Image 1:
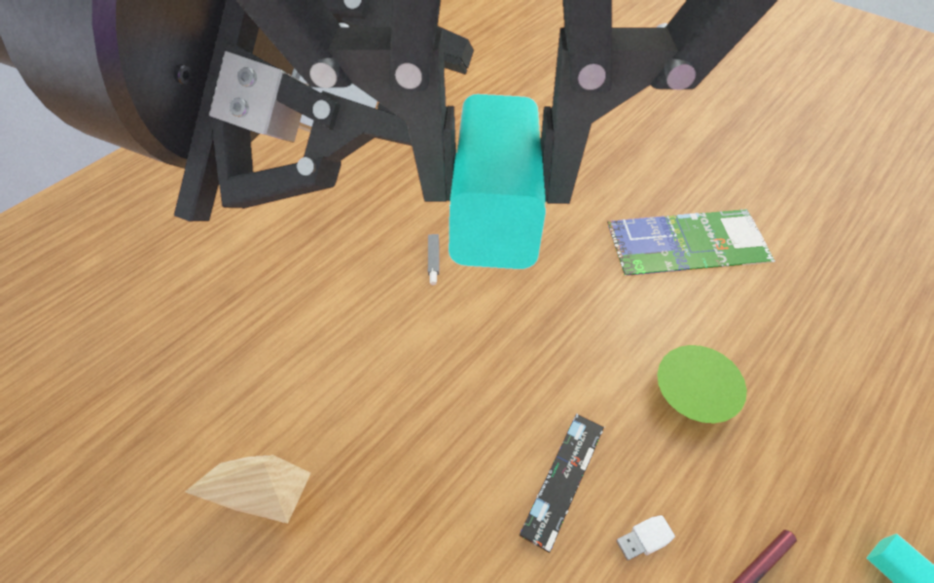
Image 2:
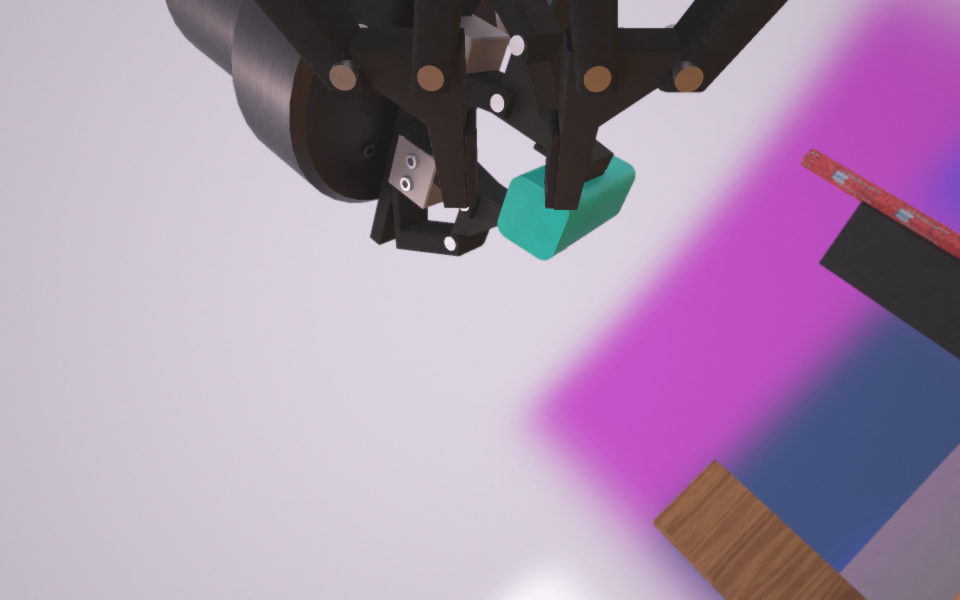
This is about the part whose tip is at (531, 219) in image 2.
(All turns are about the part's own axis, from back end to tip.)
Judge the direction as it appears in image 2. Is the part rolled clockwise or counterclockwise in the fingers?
Counterclockwise

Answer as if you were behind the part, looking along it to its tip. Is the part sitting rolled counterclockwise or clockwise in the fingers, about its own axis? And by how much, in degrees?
3 deg clockwise

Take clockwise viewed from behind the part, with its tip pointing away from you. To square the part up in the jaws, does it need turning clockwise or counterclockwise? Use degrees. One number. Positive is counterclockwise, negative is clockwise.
3

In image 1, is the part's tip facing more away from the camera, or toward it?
Away

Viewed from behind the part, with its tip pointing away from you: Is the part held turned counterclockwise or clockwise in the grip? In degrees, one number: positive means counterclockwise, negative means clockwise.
-3
